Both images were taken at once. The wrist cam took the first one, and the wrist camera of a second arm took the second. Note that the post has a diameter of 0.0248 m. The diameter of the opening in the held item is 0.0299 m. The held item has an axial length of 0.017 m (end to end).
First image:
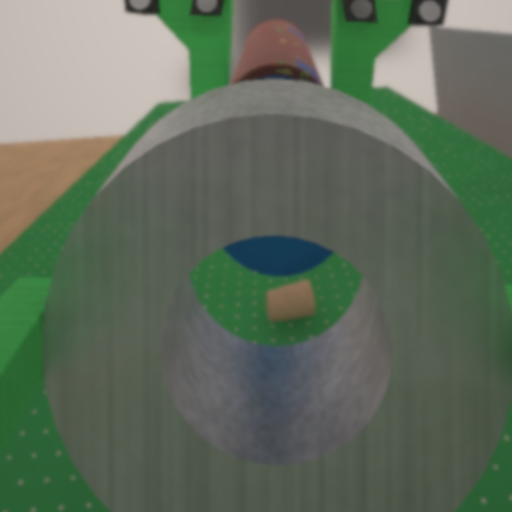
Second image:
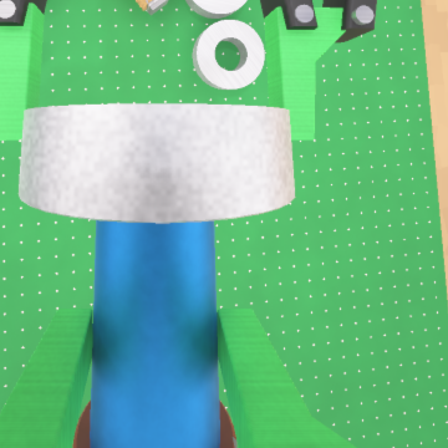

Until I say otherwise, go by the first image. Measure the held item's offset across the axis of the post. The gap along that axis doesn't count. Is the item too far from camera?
Yes
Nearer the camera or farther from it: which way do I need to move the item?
Nearer the camera.
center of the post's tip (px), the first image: x=279, y=206
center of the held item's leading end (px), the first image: x=275, y=258
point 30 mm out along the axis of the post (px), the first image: x=282, y=368
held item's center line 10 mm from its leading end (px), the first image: x=275, y=305
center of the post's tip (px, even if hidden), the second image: x=155, y=202
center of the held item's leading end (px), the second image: x=156, y=185
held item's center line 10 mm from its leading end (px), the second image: x=156, y=142
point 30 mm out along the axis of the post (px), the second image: x=155, y=65
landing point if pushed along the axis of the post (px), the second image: x=156, y=195
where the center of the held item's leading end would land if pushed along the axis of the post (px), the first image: x=275, y=249
